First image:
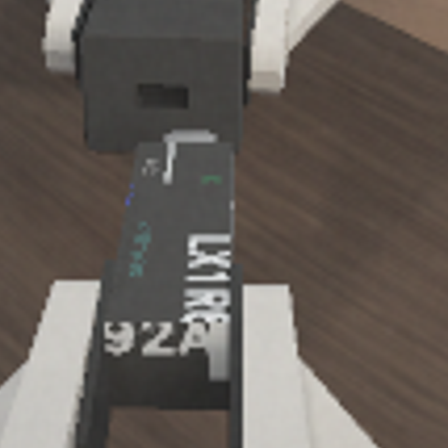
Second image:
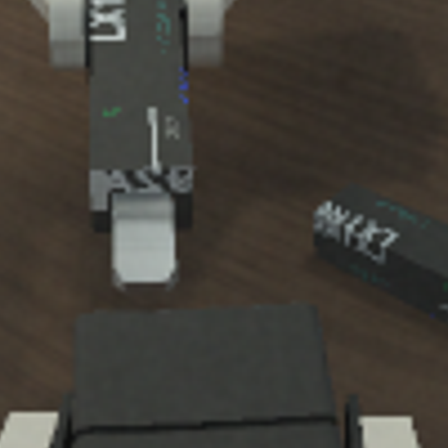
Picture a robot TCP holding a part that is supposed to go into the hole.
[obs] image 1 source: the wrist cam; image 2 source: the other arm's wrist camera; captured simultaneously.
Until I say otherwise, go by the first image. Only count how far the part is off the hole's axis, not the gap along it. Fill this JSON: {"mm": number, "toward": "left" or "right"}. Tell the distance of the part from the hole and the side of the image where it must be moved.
{"mm": 4, "toward": "left"}
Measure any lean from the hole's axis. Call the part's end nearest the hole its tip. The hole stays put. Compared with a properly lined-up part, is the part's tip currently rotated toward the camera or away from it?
The tip is rotated 4° away from the camera.
